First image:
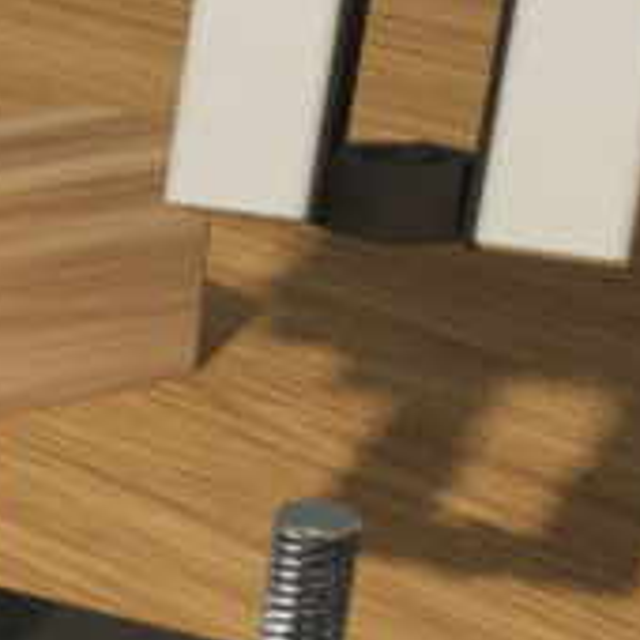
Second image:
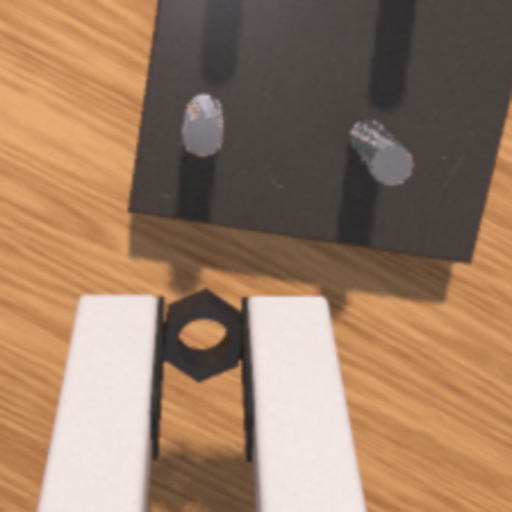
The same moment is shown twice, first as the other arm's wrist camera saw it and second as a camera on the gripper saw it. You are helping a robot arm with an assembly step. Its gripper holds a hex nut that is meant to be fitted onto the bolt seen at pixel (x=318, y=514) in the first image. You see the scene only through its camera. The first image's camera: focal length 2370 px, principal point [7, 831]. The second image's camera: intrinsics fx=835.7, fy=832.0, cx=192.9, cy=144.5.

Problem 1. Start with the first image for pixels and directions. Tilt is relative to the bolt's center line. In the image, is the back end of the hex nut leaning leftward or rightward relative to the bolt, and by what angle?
Leftward, 4°
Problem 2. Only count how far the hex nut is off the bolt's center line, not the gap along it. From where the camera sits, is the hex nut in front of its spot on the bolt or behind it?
behind
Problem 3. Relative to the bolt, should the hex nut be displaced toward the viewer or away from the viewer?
Toward the viewer
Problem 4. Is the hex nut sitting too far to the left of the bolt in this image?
No
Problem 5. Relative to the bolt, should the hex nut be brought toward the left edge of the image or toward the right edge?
It should be brought toward the left edge.
